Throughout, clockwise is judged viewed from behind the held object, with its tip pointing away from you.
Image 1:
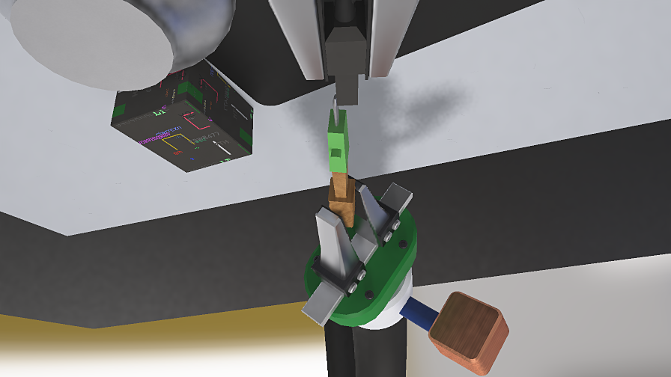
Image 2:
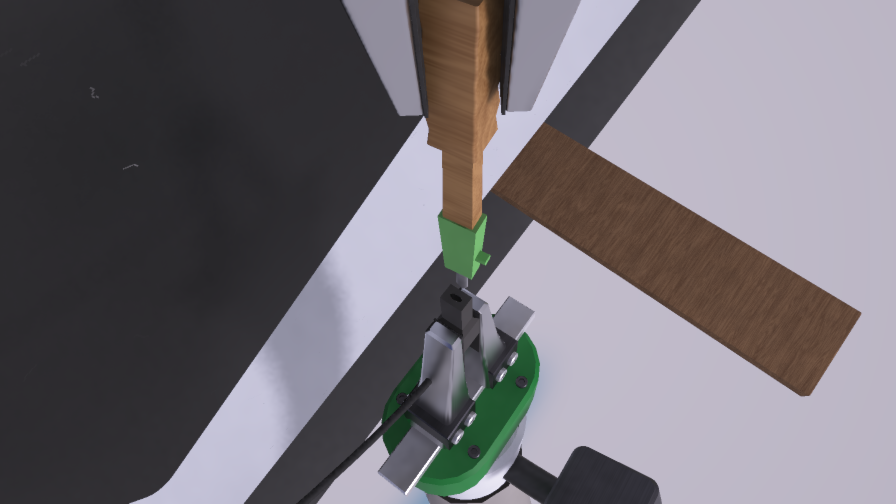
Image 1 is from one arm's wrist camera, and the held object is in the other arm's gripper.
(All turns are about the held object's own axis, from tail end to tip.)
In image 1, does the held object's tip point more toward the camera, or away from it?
Toward
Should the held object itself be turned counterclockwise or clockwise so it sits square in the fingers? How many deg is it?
Counterclockwise, 30 deg
